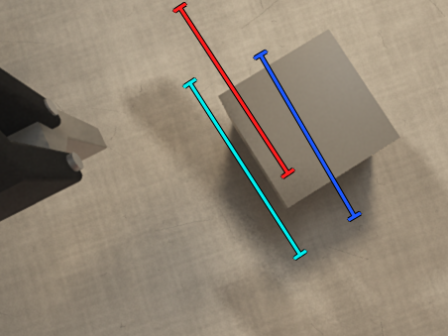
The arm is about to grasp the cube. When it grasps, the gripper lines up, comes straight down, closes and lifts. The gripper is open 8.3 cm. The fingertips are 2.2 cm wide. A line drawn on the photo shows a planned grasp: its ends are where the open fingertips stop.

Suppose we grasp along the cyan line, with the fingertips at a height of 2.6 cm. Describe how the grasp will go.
It's held firmly, and lifts cleanly.
